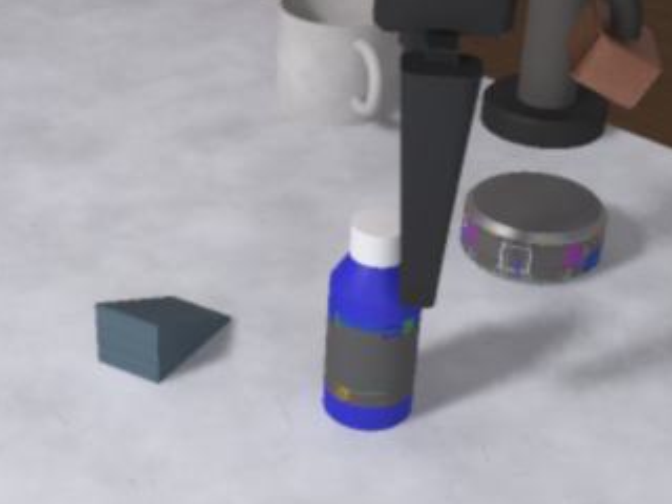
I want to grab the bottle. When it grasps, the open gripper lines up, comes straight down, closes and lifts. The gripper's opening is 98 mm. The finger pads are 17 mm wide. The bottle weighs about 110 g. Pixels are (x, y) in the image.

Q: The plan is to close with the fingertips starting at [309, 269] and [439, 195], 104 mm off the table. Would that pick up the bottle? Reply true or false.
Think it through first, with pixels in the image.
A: Way in: clear.
The fingers overlap it by 3 mm from their tips.
Width at the pads: 27 mm
Once gripped, the pads press on it head-on.
Weight: about 110 g
Center of mass: [372, 329], 1 mm horizontally from the middle of where it's gripped
The pads can hold that.
Answer: true
